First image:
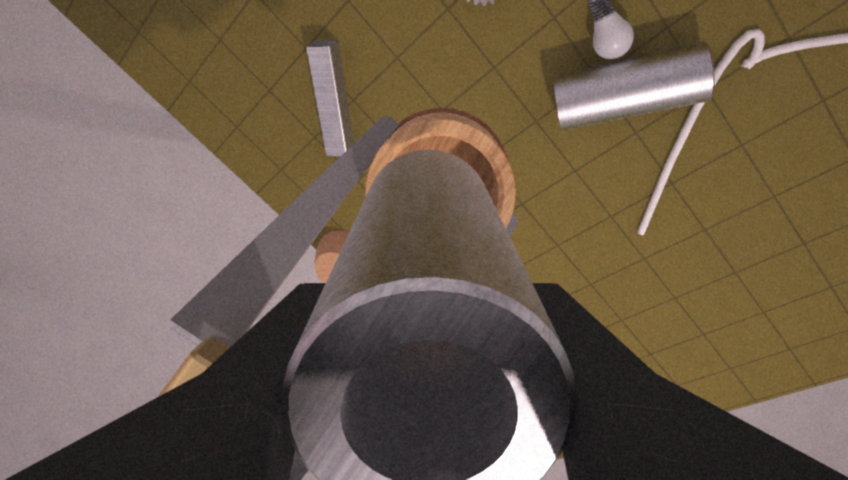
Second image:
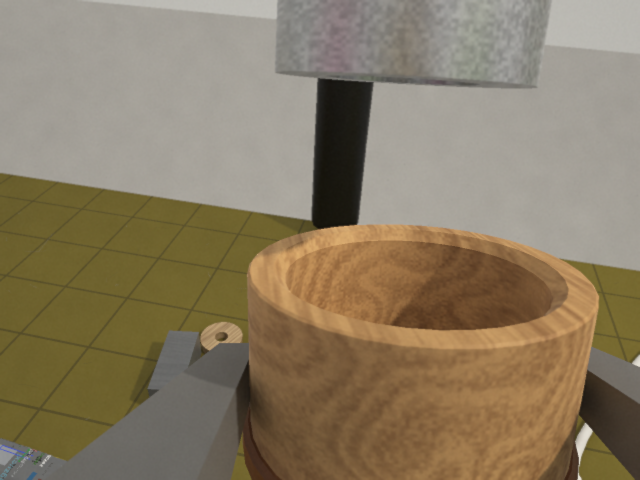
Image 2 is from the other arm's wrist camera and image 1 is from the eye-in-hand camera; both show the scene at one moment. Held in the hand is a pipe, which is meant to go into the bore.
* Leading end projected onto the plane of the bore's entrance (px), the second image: (391, 266)
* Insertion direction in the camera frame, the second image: [-0.02, 0.96, 0.29]
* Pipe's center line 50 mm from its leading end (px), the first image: (428, 273)
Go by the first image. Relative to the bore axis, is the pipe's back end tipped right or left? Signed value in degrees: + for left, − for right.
-2.6
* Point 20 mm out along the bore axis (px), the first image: (438, 210)
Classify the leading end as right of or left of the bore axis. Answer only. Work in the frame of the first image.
Left
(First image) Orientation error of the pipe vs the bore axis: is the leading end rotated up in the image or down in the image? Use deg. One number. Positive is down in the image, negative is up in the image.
-0.4
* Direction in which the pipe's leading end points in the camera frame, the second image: [-0.06, 0.96, 0.27]
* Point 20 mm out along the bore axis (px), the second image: (423, 149)
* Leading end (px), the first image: (427, 211)
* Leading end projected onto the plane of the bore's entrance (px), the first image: (431, 189)
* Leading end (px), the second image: (402, 80)
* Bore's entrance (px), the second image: (414, 266)
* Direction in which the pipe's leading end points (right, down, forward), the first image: [0.00, -0.34, 0.94]
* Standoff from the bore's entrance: 30.6 mm
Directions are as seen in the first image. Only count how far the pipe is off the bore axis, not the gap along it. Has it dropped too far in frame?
No
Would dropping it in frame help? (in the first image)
Yes
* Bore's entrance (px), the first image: (439, 196)
